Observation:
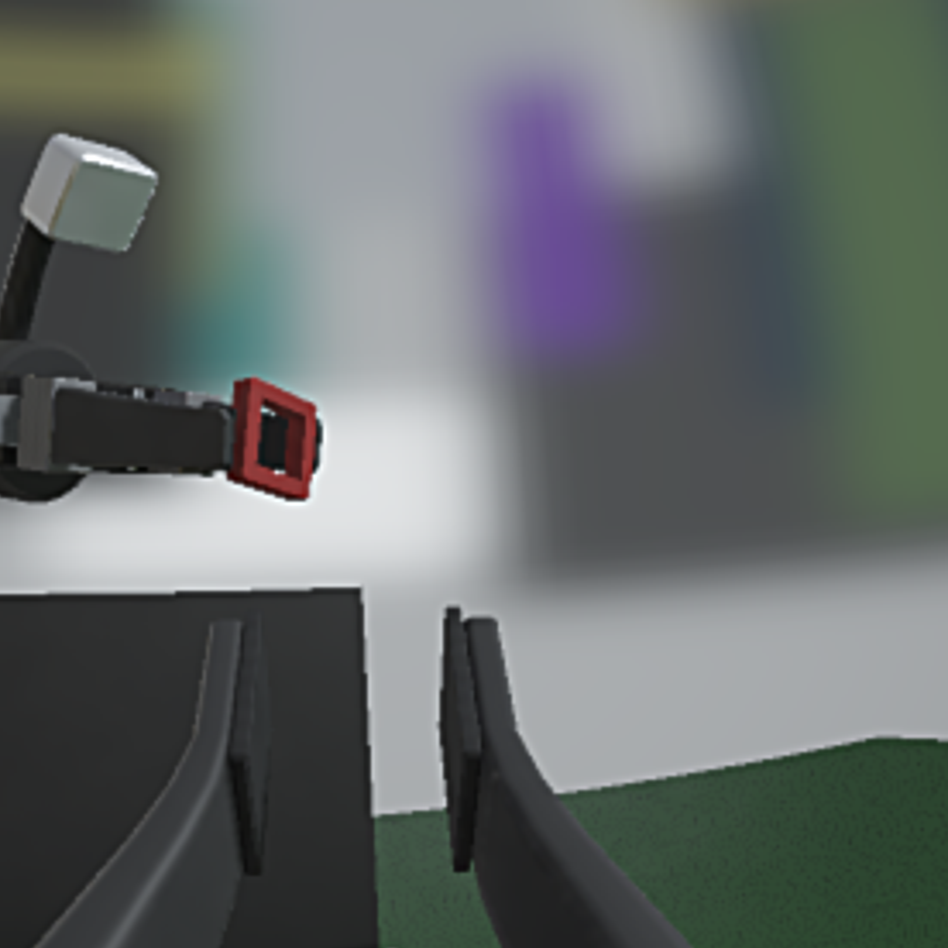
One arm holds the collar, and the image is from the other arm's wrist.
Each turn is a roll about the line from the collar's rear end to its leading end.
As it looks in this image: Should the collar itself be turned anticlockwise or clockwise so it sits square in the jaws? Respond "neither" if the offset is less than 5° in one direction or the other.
anticlockwise
